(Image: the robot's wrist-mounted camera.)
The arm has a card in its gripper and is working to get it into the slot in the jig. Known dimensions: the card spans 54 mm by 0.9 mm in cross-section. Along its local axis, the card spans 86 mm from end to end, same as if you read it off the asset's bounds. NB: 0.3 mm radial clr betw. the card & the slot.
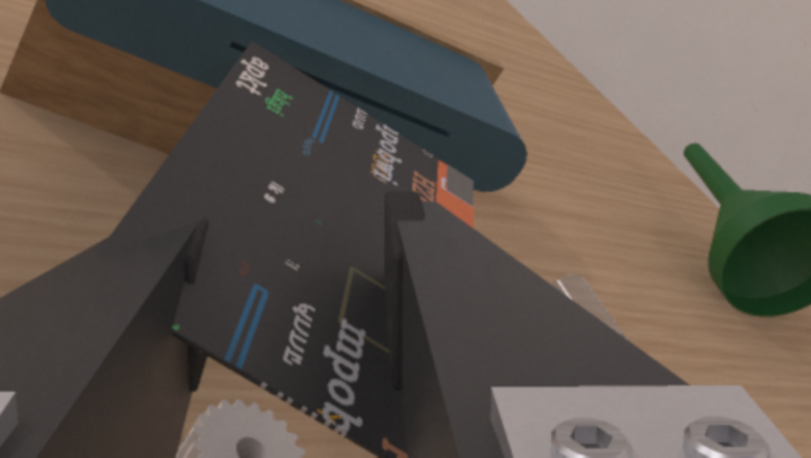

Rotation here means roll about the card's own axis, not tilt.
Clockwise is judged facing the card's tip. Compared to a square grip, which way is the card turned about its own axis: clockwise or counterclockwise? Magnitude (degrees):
32.3° counterclockwise

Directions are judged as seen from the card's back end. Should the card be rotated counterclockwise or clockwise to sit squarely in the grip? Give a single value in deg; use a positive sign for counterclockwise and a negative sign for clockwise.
32.3

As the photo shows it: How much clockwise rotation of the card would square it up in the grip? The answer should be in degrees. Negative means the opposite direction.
-32.3

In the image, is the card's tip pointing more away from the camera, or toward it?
Away

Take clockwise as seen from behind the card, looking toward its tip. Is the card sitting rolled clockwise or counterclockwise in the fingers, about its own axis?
Clockwise
